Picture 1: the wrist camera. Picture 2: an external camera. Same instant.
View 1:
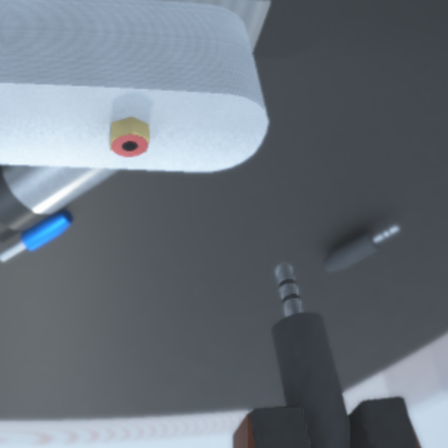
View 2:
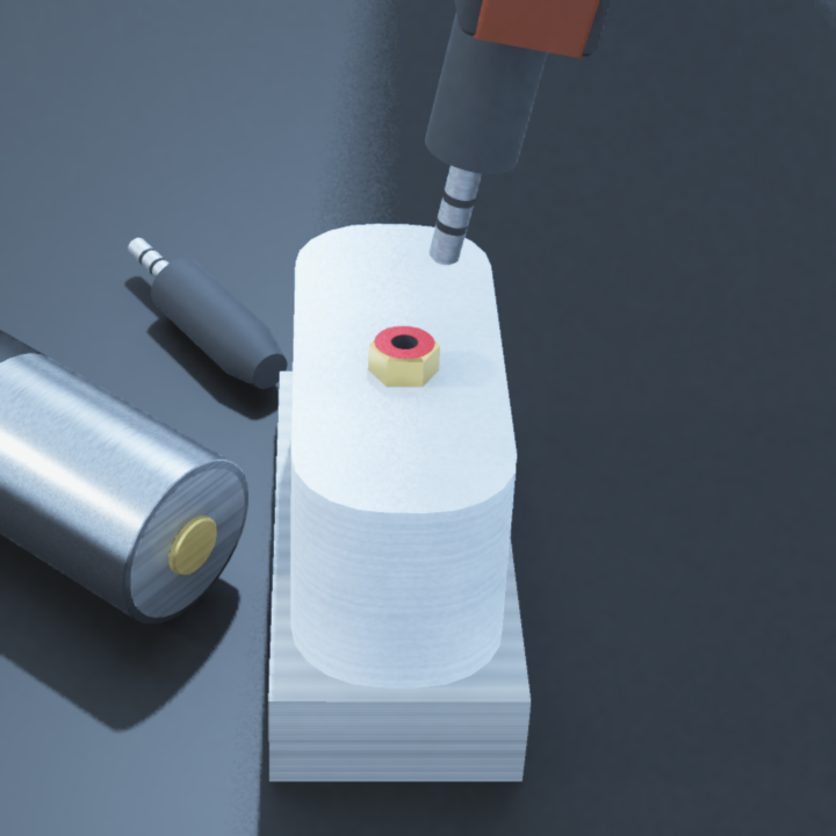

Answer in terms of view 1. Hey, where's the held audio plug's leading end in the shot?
(282,266)
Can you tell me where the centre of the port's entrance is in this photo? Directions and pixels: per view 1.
(129,146)
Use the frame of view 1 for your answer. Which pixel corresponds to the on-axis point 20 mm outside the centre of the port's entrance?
(134,226)
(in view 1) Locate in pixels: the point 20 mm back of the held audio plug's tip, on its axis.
(304,354)
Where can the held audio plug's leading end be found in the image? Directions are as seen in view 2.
(442,259)
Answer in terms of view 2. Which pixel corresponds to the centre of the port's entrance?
(404,342)
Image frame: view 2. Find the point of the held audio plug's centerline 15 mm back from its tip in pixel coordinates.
(473,141)
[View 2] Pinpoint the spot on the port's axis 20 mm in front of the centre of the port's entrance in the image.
(410,210)
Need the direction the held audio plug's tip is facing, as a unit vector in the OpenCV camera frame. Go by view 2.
[-0.21, 0.80, 0.56]
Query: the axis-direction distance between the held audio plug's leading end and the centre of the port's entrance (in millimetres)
29.8
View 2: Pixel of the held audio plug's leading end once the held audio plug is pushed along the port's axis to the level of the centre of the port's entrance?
(431,473)
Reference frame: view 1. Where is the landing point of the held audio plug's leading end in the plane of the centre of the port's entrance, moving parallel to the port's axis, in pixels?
(260,145)
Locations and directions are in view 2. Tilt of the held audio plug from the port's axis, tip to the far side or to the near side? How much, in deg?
0 degrees
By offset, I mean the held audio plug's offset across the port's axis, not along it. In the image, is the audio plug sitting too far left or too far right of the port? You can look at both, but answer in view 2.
Right
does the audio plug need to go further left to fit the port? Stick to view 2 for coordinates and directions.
yes
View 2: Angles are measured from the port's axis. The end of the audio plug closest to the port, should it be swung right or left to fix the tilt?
It should be swung right.
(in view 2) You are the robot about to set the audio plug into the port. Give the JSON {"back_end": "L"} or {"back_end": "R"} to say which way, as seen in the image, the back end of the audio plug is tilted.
{"back_end": "R"}
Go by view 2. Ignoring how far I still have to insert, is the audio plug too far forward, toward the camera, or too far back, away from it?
It's too far forward.
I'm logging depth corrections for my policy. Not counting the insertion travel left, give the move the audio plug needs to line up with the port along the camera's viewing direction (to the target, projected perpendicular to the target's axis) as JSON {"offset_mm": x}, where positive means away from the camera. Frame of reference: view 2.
{"offset_mm": 29.0}
